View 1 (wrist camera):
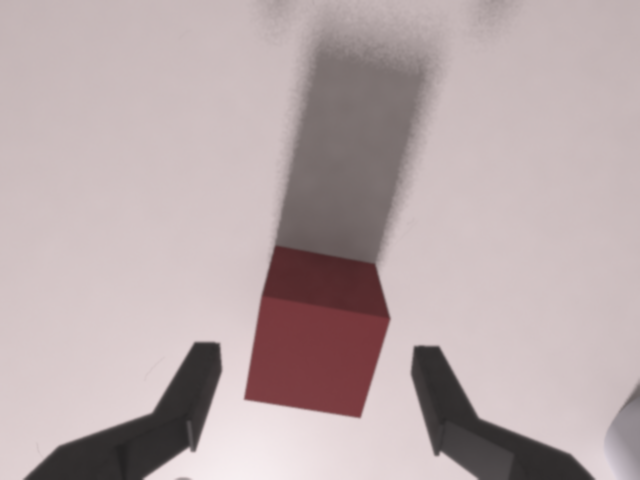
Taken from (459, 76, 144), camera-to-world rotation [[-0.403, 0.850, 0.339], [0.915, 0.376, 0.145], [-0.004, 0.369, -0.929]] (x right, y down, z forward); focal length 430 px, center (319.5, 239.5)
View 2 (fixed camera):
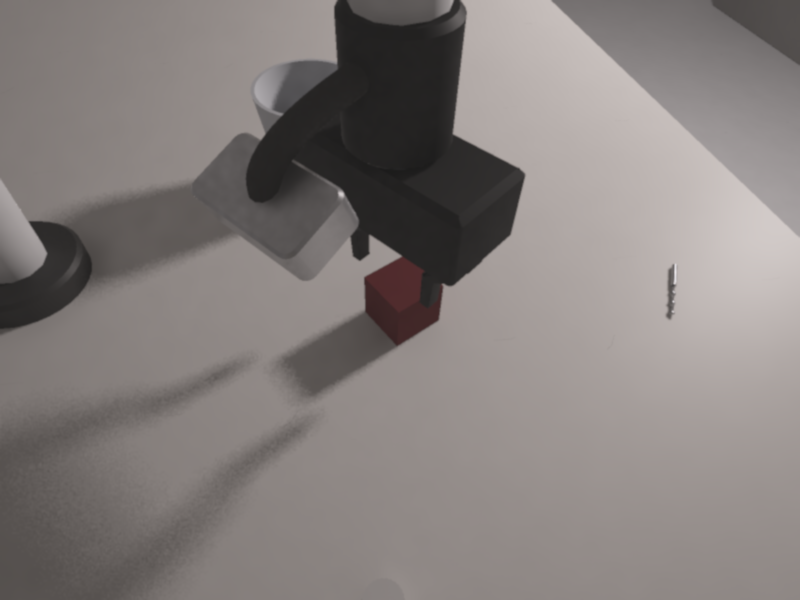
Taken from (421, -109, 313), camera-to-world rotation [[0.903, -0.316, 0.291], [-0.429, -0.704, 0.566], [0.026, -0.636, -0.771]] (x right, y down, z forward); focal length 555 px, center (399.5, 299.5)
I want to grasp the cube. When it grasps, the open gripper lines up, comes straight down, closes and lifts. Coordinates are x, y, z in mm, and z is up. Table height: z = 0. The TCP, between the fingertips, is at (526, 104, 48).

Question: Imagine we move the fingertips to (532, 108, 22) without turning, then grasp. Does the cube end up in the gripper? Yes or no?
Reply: Yes

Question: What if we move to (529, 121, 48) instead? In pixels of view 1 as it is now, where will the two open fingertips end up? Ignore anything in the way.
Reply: (275, 385) and (460, 389)

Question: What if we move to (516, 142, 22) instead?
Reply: (355, 323) and (509, 325)

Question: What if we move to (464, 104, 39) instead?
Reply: (313, 137) and (526, 141)

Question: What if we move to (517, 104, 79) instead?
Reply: (201, 423) and (463, 427)
